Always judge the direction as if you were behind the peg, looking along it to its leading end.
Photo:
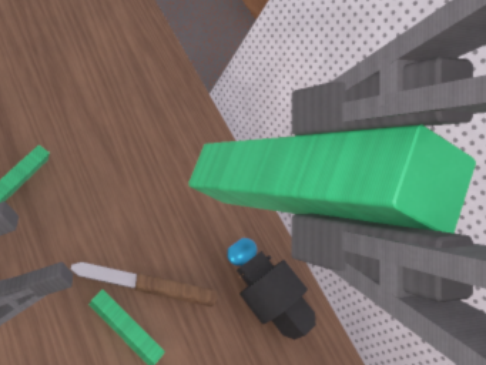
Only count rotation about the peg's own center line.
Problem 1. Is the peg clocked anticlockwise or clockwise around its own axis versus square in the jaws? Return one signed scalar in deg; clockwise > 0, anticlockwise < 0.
24
